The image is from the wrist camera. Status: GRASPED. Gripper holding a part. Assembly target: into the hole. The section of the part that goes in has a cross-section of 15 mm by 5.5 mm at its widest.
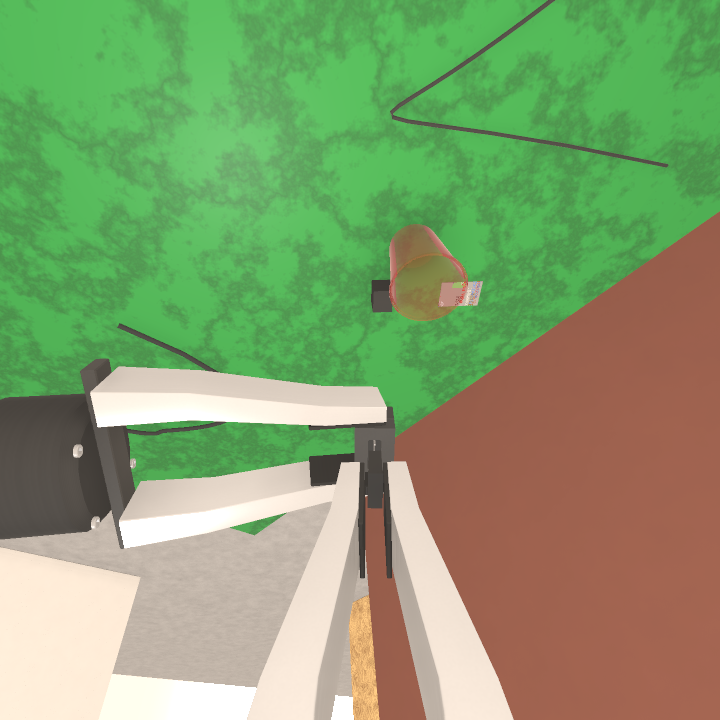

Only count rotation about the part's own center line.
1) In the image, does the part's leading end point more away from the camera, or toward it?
away
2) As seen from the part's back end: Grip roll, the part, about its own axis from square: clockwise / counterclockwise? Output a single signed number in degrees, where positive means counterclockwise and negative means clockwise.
-2
